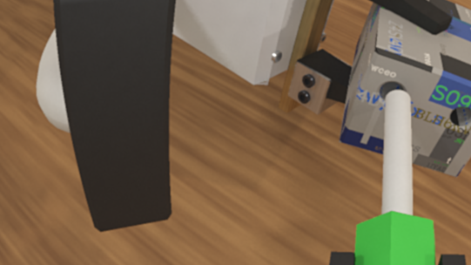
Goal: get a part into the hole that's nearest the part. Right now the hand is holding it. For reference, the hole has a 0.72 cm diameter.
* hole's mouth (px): [391, 93]
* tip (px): [397, 99]
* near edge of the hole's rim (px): [391, 83]
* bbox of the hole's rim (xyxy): [379, 83, 404, 104]
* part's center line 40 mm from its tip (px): [397, 223]
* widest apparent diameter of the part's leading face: 25 px
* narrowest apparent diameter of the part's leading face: 18 px
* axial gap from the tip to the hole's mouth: 2.7 mm
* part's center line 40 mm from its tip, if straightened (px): [397, 205]
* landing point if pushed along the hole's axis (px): [397, 94]
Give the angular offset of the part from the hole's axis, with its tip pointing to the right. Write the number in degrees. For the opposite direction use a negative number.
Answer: 0
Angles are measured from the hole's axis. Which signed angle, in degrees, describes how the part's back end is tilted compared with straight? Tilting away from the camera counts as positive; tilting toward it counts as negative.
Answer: +10°
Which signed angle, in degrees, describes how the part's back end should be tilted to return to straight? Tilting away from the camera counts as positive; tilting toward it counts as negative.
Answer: -10°
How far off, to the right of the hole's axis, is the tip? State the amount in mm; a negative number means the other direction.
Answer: 1.7
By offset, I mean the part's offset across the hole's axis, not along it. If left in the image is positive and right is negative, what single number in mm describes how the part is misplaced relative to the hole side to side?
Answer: -1.7 mm
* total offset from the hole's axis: 1.8 mm
